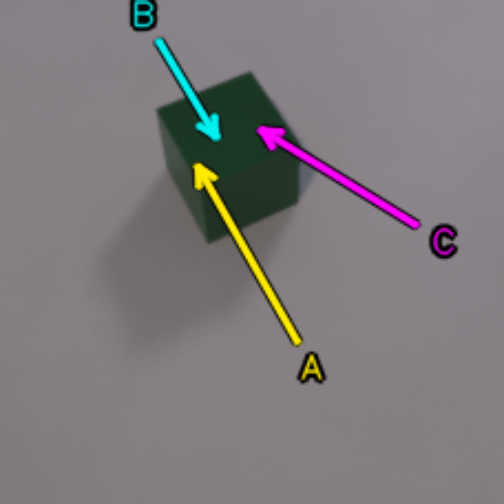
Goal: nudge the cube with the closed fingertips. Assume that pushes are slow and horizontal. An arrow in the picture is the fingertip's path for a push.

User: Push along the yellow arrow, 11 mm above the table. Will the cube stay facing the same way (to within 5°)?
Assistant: No
